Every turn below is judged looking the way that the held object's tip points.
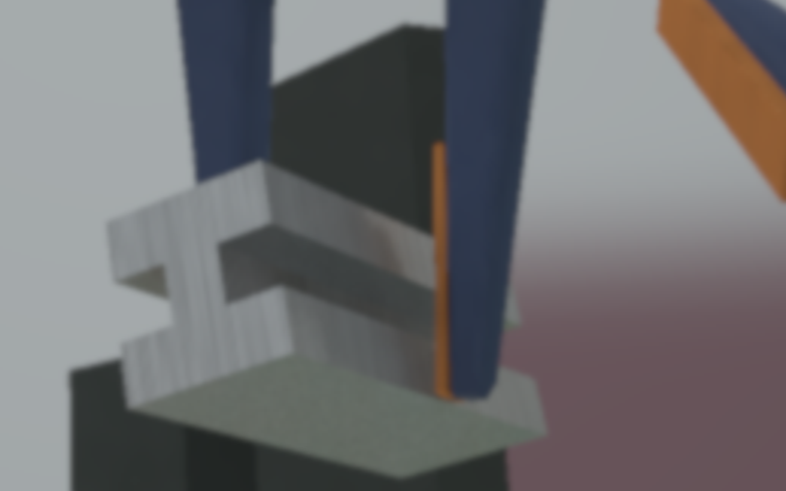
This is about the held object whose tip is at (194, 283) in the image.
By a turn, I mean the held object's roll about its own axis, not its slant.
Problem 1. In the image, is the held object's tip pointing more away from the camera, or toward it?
Toward
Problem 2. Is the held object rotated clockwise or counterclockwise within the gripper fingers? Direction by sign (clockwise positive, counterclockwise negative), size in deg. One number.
+12
